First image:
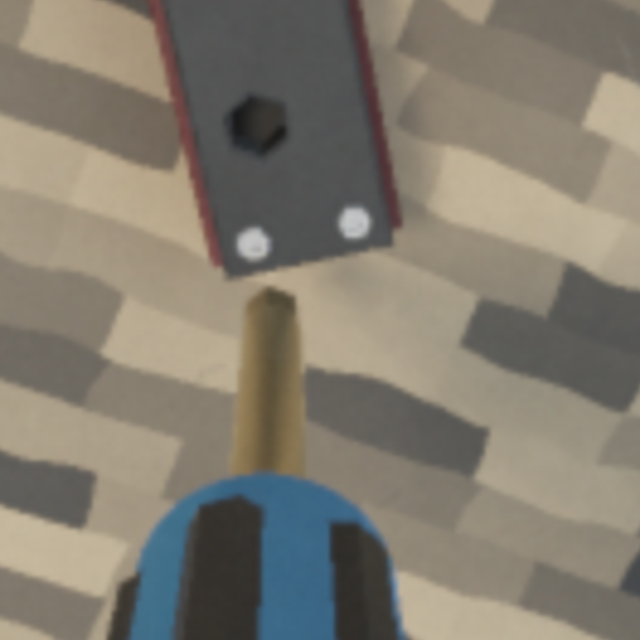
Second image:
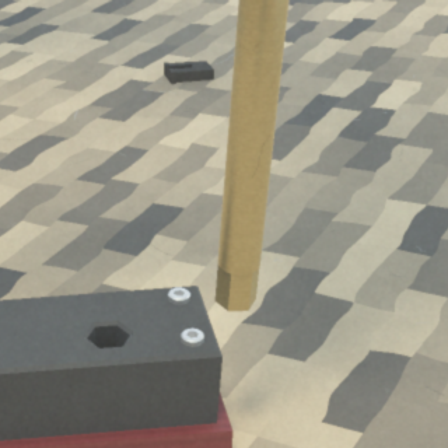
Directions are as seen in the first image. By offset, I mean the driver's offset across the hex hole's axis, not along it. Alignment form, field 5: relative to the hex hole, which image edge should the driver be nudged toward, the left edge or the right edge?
Left edge
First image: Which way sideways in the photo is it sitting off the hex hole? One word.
right
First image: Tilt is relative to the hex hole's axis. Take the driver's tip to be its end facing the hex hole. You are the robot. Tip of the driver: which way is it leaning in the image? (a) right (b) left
a
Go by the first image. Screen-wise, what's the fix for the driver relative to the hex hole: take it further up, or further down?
Take it further up on the screen.
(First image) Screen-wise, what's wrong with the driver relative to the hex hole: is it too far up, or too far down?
It's too far down on the screen.
